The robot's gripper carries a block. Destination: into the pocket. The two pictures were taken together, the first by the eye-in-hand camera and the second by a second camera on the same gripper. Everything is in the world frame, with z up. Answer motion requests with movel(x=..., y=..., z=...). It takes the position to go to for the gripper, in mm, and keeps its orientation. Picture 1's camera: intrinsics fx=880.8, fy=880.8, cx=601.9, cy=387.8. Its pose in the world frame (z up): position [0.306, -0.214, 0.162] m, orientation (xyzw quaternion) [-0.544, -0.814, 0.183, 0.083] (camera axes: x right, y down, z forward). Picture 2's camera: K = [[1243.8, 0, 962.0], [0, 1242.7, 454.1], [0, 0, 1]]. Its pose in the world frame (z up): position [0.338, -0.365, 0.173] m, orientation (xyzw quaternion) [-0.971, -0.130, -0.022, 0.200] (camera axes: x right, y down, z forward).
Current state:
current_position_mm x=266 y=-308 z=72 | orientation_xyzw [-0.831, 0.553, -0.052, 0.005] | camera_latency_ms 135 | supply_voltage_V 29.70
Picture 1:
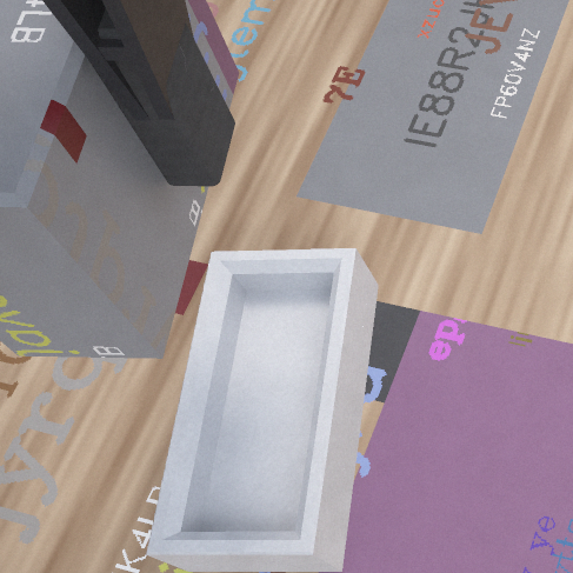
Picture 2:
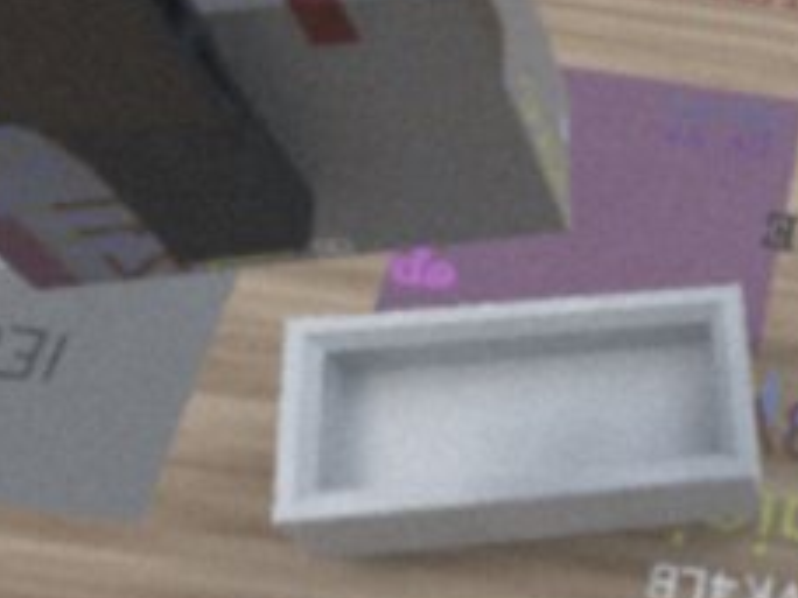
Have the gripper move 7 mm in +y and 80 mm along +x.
movel(x=346, y=-301, z=72)
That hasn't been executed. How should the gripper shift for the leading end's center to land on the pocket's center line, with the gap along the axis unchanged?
movel(x=275, y=-306, z=72)
